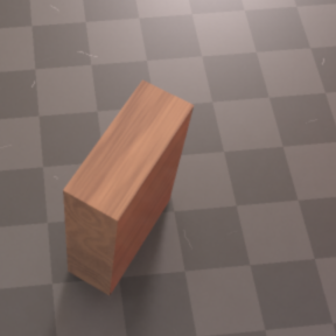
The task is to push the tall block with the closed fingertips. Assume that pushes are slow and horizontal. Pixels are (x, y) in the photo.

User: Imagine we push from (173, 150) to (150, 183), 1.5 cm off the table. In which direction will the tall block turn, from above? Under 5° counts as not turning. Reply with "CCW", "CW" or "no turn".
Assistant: no turn
